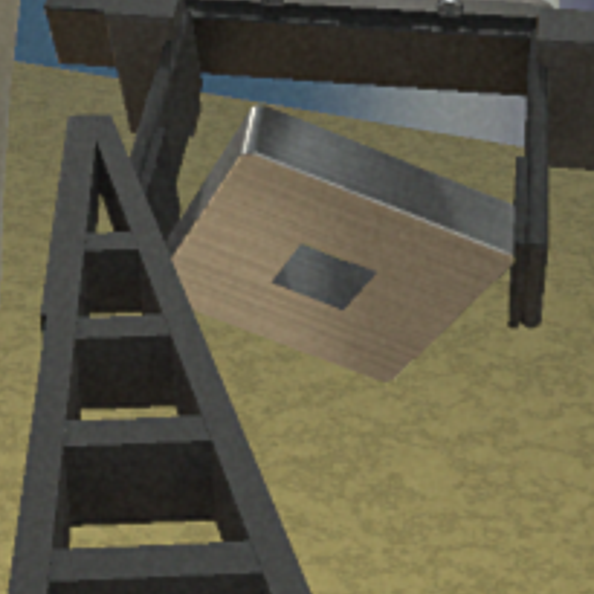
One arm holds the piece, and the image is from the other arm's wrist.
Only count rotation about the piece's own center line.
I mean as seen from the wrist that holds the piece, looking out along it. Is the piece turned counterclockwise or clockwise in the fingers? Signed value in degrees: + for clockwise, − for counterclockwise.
-27

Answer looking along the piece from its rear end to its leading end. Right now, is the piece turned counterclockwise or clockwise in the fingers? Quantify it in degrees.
Counterclockwise, 27 degrees
